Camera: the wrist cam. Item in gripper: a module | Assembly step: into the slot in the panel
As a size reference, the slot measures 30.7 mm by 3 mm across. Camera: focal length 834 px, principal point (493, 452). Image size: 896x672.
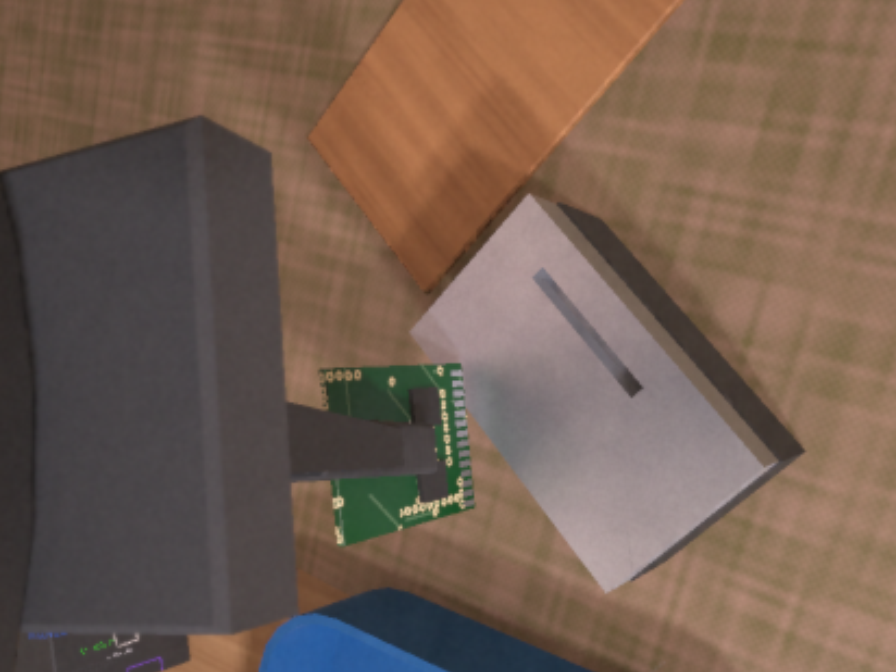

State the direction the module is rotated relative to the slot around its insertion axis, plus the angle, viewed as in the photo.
clockwise, 37°

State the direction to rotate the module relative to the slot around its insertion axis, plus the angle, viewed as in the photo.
counterclockwise, 37°

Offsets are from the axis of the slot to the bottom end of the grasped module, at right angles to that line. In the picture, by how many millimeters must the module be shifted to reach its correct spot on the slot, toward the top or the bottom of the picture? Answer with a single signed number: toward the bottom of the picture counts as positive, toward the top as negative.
-19.7 mm

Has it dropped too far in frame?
Yes

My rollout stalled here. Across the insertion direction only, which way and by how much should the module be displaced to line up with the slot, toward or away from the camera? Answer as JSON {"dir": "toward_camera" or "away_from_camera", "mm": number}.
{"dir": "toward_camera", "mm": 26.1}
